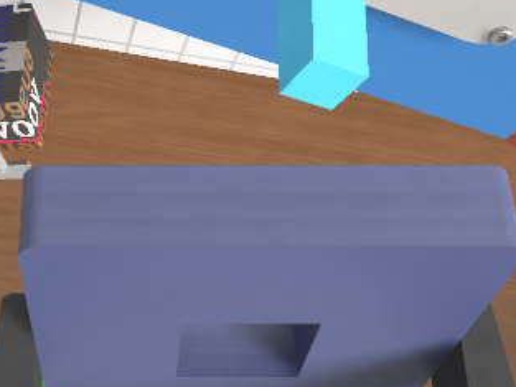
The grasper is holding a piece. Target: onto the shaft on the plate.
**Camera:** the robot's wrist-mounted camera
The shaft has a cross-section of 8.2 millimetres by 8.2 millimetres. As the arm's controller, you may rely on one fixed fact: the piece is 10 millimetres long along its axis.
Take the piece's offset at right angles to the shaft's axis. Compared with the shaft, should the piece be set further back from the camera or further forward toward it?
Further forward
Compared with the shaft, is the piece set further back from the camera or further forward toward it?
Further back
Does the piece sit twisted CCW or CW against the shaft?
It sits twisted 22° CCW.
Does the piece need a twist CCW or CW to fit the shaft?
It needs a 22° twist CW.
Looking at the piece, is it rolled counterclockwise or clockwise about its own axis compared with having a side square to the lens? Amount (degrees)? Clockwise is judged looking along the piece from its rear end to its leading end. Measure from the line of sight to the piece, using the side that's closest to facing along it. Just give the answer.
8° clockwise
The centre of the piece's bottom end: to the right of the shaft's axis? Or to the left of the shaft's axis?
Left
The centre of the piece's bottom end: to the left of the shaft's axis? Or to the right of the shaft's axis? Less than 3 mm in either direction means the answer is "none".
Left
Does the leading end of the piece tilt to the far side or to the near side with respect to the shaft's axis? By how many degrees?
4° to the far side
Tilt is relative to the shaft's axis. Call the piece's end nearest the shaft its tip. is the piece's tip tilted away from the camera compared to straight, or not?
yes
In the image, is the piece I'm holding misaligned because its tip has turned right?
No
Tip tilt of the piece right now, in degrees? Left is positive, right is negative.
+4°
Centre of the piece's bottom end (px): x=239, y=281
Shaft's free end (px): x=322, y=85
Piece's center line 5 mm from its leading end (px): x=241, y=316
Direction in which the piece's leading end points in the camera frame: [0.00, -0.89, 0.46]
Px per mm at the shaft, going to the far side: 4.6
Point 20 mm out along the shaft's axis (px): x=326, y=221
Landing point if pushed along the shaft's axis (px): x=241, y=107
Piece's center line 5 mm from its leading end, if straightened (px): x=238, y=317
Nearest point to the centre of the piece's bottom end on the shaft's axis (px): x=327, y=265
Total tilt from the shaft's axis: 6°
